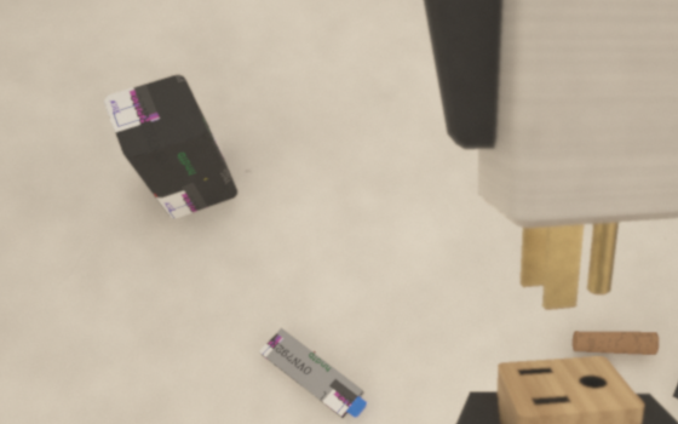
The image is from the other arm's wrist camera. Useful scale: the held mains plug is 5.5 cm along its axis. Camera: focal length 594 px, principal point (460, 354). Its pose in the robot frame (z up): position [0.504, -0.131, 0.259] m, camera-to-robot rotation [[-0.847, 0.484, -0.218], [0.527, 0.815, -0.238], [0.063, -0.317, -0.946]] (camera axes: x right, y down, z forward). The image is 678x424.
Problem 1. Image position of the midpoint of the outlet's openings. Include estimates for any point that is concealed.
(566, 383)

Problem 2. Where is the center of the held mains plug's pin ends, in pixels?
(571, 294)

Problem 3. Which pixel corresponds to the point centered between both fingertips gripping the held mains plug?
(582, 144)

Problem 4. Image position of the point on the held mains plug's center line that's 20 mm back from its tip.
(580, 191)

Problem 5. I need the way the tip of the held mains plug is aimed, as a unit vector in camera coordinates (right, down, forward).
[0.00, 0.90, 0.44]

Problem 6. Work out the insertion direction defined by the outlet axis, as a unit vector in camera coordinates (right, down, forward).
[0.00, 0.90, 0.44]

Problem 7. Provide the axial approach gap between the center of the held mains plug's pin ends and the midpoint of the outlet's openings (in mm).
20.2

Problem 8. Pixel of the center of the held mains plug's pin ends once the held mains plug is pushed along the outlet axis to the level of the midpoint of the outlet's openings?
(563, 383)

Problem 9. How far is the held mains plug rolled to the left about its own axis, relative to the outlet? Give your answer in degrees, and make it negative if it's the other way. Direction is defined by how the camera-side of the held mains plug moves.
-6

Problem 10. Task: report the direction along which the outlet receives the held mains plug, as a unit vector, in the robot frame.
[0.34, 0.63, -0.70]

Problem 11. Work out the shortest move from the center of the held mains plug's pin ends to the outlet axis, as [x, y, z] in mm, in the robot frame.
[-0.6, 0.3, 0.0]

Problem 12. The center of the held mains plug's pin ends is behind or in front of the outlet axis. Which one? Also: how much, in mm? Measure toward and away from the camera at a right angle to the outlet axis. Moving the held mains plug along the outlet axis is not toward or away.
0.2 mm in front

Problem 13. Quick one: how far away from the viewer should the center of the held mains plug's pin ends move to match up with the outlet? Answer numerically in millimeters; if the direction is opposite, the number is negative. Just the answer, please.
0.2

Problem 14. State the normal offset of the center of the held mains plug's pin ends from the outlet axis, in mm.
0.7
